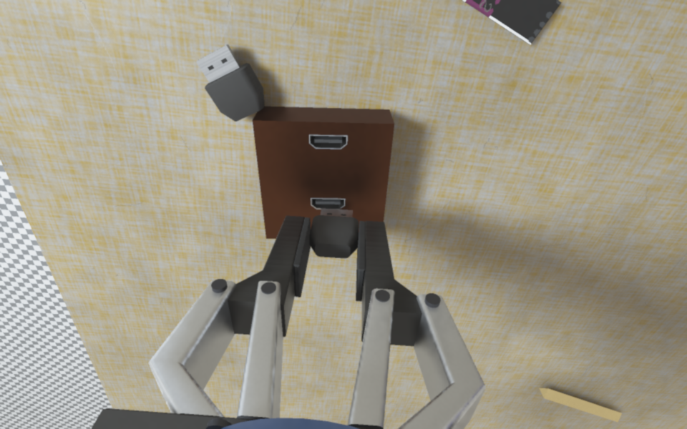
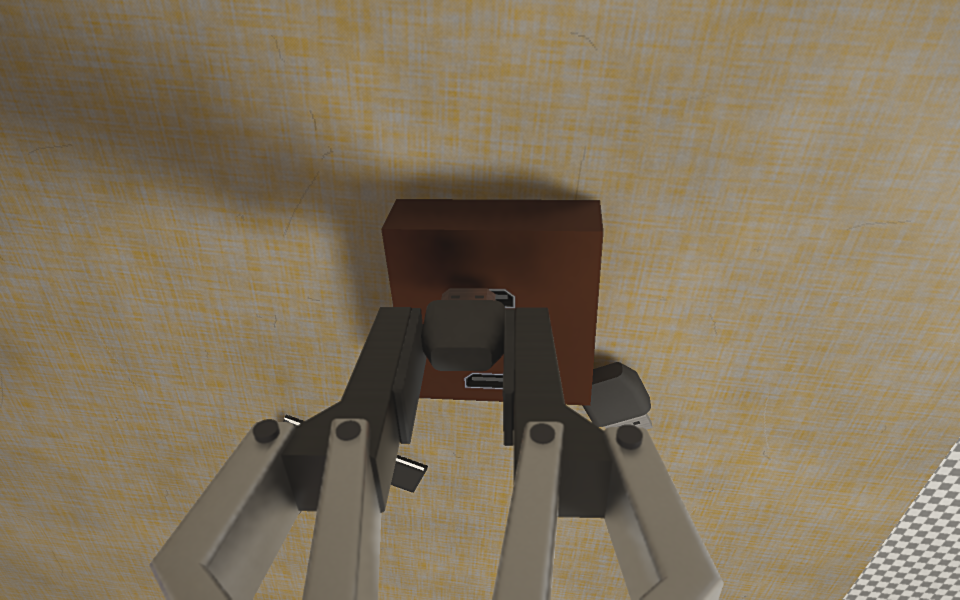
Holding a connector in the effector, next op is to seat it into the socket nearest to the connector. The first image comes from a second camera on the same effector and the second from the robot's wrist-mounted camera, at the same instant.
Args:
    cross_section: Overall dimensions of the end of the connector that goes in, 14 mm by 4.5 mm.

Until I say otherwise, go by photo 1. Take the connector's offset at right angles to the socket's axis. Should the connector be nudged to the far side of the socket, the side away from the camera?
No
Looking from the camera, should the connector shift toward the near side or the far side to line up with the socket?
Near side
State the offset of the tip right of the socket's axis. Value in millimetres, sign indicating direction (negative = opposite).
+4.2
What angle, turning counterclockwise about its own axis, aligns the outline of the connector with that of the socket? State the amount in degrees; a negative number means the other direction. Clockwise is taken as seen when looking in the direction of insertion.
+0.9
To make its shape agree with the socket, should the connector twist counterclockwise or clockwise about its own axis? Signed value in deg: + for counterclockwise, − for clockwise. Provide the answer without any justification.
+0.9
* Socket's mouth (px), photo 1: [327, 203]
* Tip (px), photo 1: [336, 213]
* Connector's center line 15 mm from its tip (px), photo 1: [334, 233]
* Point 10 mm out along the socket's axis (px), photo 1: [327, 216]
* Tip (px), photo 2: [468, 295]
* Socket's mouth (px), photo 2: [486, 298]
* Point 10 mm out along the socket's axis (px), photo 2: [482, 320]
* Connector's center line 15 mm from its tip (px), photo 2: [464, 329]
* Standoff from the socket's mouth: 3.0 mm
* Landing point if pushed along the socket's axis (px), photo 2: [470, 288]
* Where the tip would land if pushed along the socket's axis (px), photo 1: [337, 209]
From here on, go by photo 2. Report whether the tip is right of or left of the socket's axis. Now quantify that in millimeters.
4.7 mm left
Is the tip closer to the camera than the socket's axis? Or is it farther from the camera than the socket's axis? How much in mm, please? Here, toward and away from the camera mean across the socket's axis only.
2.0 mm closer
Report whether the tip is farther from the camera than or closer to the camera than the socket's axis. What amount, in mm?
2.0 mm closer
